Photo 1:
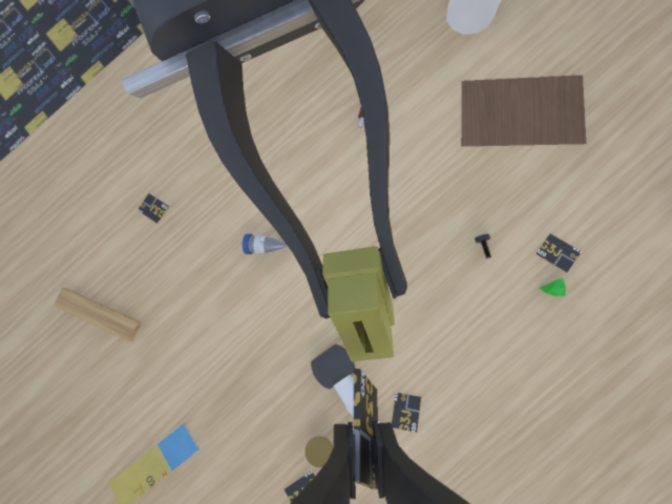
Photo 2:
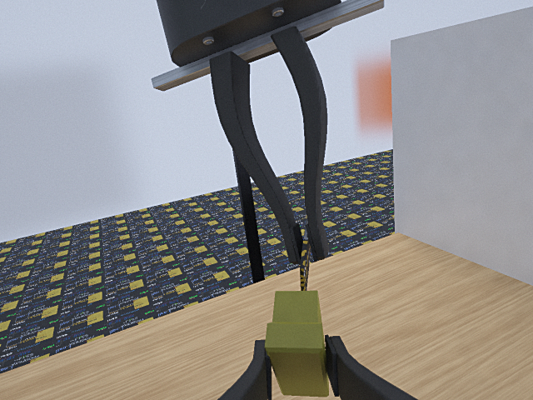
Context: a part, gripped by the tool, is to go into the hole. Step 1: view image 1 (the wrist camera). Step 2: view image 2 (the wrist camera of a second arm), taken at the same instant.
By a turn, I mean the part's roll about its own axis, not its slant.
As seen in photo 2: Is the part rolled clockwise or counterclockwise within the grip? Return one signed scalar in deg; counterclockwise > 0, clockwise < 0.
-17
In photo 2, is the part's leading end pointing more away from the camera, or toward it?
toward
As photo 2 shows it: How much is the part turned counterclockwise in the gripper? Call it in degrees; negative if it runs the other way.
-17
